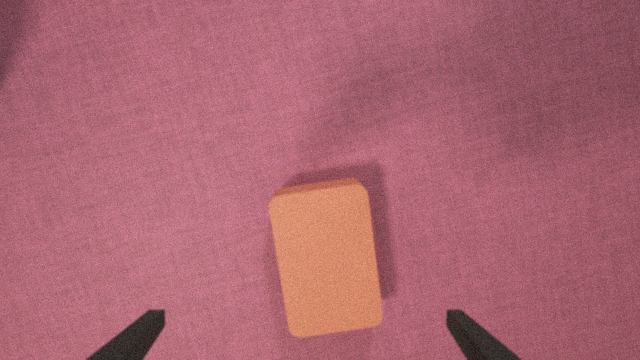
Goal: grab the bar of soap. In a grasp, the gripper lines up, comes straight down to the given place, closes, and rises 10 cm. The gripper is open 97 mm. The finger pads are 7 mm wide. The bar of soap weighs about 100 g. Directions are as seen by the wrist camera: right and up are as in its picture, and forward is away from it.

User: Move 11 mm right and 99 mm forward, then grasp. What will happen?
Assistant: It's held firmly, and lifts cleanly.
